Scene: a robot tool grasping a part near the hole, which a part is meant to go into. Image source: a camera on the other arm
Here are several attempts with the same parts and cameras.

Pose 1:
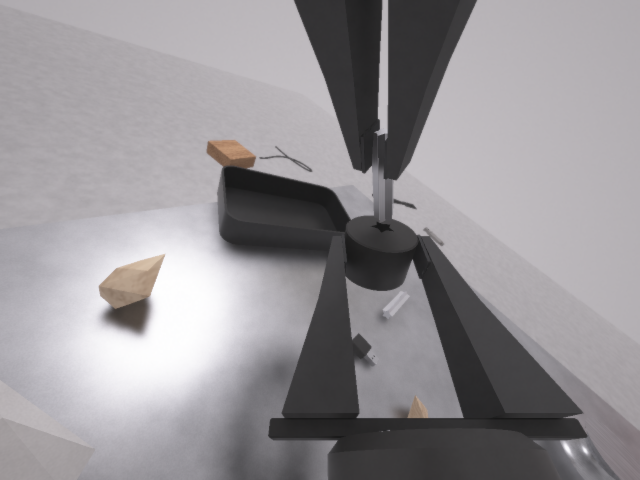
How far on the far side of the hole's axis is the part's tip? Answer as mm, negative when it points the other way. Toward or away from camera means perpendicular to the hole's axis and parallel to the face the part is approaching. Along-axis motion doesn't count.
+0.5

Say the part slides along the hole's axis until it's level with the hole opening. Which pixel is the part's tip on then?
(381, 226)

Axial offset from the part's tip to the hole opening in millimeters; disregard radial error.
7.0 mm

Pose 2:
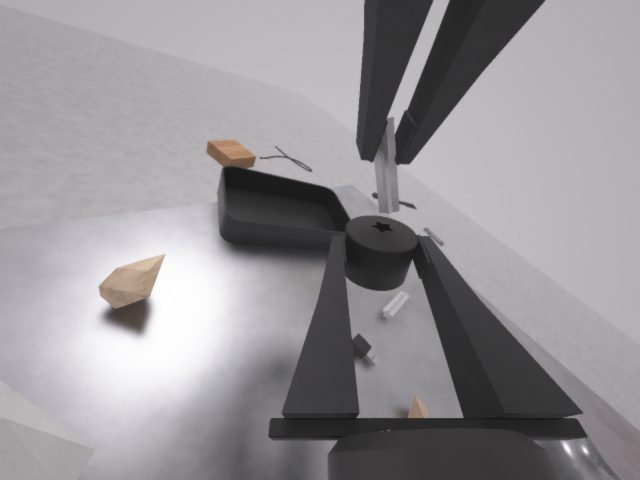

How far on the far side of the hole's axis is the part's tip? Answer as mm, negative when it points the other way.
+0.9

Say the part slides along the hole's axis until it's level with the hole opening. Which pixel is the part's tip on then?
(385, 227)

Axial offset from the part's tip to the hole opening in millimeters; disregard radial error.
12.4 mm

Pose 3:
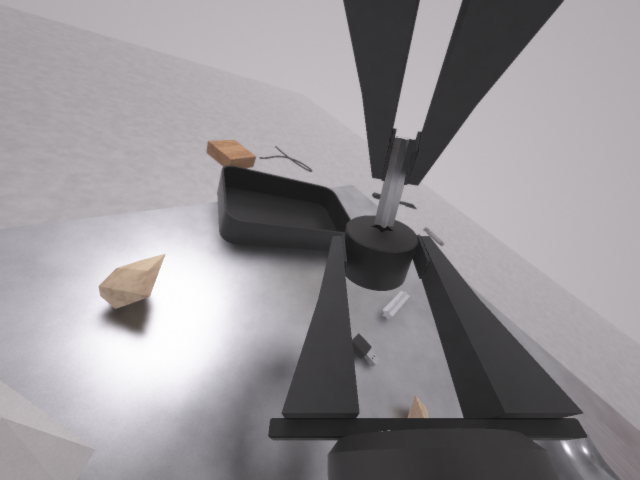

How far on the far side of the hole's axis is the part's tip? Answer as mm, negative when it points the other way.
+1.9

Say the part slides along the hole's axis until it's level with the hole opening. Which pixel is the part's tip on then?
(382, 225)

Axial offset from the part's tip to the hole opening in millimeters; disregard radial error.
1.7 mm

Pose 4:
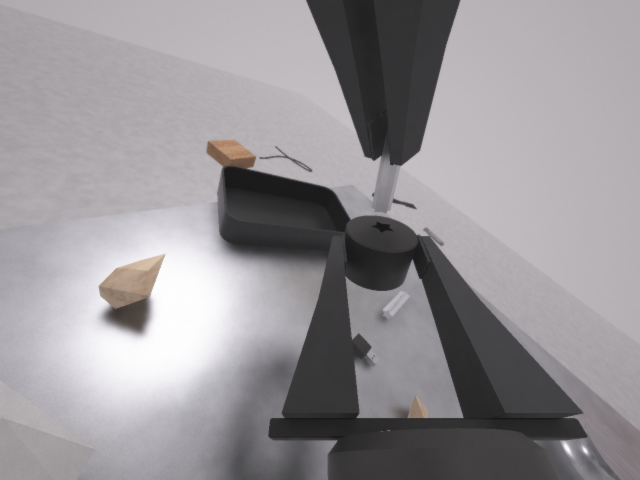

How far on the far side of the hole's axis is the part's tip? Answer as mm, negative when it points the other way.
+3.9

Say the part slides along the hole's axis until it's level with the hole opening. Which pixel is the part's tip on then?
(377, 223)

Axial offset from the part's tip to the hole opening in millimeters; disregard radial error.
10.6 mm

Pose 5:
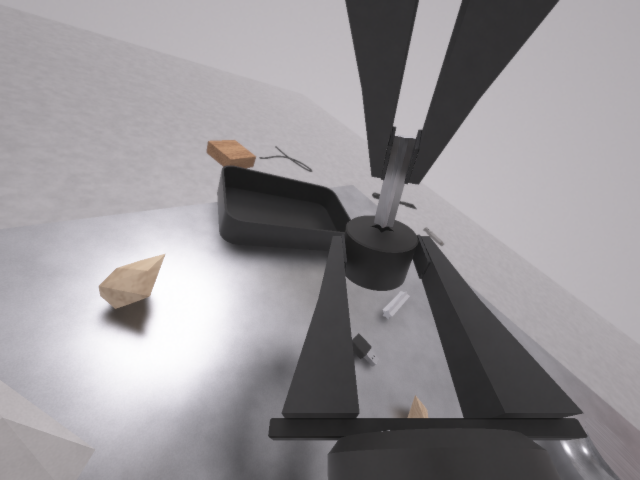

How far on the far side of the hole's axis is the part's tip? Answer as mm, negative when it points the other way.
0.0

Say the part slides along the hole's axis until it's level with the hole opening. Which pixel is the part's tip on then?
(382, 227)

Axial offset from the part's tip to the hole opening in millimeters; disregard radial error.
2.6 mm

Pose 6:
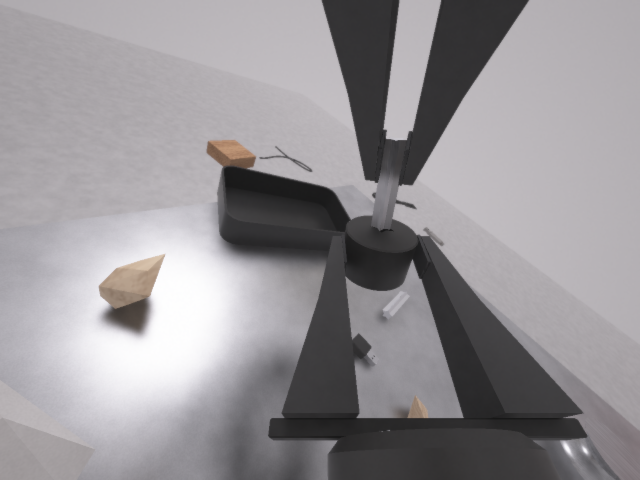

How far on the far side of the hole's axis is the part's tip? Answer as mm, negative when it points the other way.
-1.7

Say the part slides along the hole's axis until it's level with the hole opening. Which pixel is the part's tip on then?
(380, 227)

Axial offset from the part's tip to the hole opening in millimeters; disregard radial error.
1.0 mm

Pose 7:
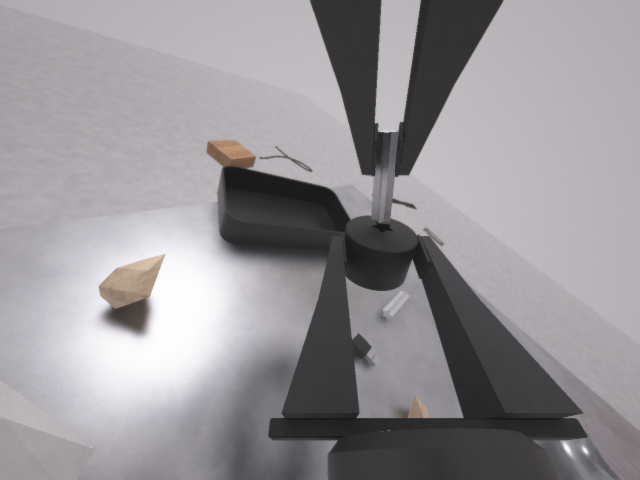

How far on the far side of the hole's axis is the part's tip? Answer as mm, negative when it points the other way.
+1.9

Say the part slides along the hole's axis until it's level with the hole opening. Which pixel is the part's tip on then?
(379, 225)

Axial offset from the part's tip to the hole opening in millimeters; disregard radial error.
4.6 mm

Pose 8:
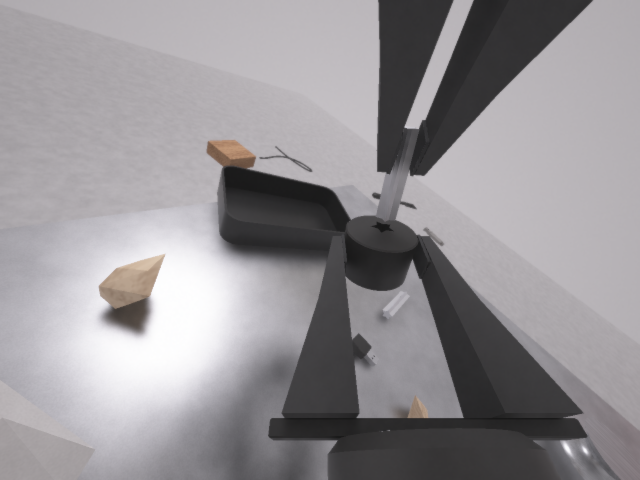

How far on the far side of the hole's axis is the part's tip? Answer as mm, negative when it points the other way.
+0.1

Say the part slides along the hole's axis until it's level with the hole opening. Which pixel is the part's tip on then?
(383, 227)

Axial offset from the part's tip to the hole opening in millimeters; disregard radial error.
7.5 mm
